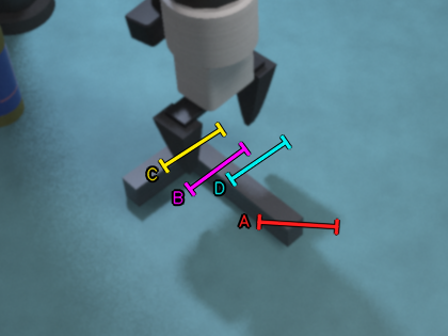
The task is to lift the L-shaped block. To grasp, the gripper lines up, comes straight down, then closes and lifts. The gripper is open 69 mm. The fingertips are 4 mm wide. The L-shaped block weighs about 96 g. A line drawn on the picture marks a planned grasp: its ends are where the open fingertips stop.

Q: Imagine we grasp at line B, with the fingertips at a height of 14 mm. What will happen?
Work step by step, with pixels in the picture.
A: Open fingertips: (189, 189) and (244, 148)
Way in: clear.
The fingers overlap it by 13 mm from their tips.
Width at the pads: 18 mm
Once gripped, the pads press on it head-on.
Weight: about 96 g
Center of mass: (213, 182), 15 mm horizontally from the middle of where it's gripped
The pads can hold that.
Answer: It's held firmly, and lifts cleanly.
